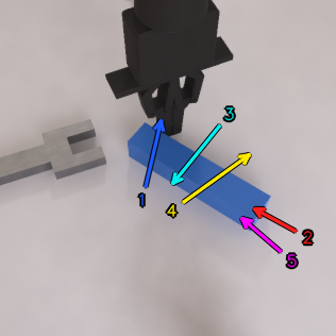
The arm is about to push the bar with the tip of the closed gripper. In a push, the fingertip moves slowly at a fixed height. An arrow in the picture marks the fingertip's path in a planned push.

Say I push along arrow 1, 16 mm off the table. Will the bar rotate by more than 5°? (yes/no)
yes
